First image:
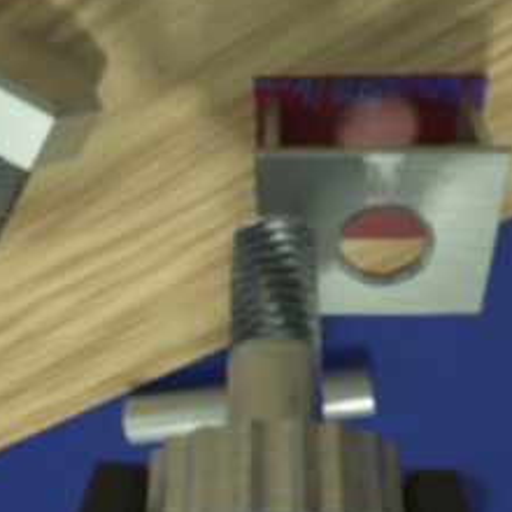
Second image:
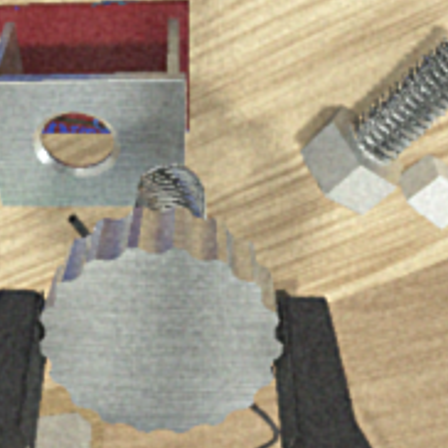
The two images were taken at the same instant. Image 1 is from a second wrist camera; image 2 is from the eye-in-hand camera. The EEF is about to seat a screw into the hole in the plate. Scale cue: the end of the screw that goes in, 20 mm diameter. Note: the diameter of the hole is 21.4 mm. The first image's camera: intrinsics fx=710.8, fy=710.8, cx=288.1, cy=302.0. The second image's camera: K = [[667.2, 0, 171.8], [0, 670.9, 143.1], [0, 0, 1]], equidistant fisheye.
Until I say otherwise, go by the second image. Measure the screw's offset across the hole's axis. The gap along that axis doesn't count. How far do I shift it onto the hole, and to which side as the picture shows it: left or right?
28.0 mm to the left
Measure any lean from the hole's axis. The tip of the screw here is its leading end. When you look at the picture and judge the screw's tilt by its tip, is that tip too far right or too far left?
The tip is too far right.
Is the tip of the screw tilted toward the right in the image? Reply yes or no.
yes
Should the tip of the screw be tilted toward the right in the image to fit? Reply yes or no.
no
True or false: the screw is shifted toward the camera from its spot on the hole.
False
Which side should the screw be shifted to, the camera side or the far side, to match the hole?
The camera side, 6.3 mm.
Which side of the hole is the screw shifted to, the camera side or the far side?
The far side, 6.3 mm.
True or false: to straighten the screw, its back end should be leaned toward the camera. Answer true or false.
false
